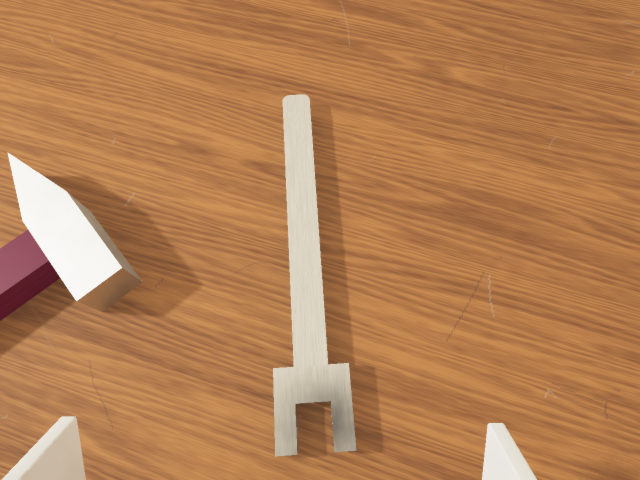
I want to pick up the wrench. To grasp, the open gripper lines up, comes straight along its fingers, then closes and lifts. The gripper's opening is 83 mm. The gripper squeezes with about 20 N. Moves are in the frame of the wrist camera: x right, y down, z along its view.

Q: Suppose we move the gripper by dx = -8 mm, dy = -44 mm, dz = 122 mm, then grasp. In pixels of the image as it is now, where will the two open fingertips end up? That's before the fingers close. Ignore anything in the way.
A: (202, 241) and (372, 242)

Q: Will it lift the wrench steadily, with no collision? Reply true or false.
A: false
